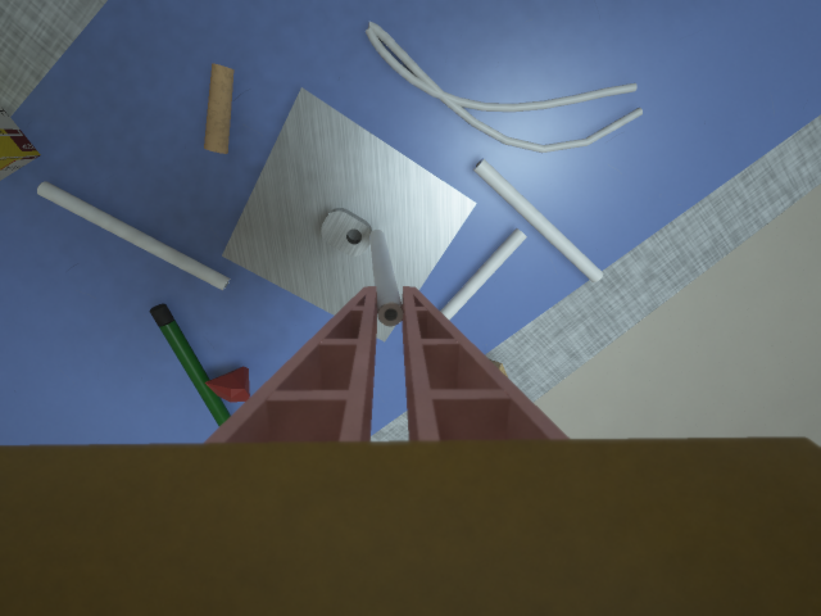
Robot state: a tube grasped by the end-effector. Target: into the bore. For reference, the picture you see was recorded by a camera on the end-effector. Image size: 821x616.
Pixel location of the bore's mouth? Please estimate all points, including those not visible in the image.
(354, 236)
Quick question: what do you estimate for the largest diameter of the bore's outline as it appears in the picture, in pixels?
16 px
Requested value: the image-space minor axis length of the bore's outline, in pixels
15 px
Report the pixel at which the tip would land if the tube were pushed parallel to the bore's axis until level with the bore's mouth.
(377, 234)
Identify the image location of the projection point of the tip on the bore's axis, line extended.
(353, 239)
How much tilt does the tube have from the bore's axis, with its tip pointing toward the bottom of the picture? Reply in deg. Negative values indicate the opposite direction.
-1
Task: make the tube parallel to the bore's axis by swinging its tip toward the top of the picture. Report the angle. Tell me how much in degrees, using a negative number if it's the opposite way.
-1
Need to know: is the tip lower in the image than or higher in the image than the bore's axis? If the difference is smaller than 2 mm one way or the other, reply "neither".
neither
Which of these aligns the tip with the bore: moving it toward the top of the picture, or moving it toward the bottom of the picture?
Down
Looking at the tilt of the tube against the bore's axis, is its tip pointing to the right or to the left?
Left
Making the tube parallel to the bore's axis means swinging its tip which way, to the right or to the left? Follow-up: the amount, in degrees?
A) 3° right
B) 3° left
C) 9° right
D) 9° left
A
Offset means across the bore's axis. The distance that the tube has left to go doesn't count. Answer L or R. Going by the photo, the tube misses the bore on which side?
R
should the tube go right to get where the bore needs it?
no
